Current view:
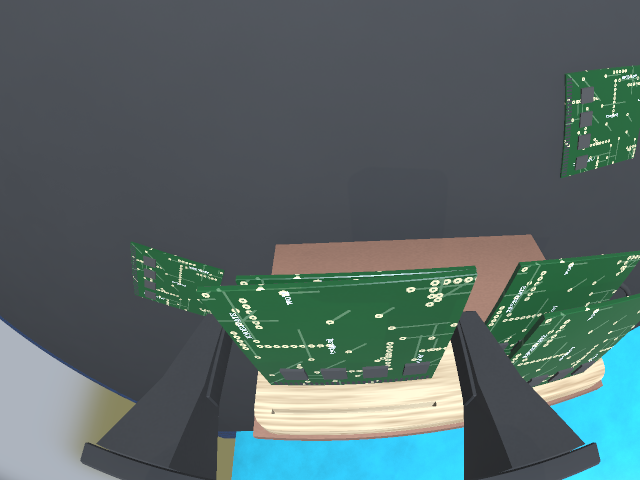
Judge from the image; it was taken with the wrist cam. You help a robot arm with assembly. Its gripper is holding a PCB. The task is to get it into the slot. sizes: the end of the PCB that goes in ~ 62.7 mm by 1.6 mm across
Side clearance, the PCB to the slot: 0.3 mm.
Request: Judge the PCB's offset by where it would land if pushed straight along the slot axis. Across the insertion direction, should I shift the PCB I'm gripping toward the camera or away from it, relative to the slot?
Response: I should shift it toward the camera.
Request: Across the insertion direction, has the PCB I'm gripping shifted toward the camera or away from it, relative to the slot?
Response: It has shifted away from the camera.
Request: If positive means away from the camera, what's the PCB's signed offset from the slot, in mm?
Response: +11 mm
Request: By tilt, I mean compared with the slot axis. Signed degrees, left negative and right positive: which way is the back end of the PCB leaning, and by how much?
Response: -4°
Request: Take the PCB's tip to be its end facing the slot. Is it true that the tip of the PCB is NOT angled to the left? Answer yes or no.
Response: yes
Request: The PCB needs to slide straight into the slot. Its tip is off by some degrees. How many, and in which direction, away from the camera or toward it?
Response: 3 degrees, away from the camera.
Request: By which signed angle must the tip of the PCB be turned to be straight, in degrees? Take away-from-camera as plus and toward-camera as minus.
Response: -3°
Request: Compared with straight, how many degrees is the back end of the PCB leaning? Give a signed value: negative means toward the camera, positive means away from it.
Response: -3°
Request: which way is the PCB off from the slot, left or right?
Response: left
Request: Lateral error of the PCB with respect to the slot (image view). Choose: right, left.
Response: Left
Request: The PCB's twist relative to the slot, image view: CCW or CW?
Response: CW
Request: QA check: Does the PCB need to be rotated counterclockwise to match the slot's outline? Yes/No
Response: Yes
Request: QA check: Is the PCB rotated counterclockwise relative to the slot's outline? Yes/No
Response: No
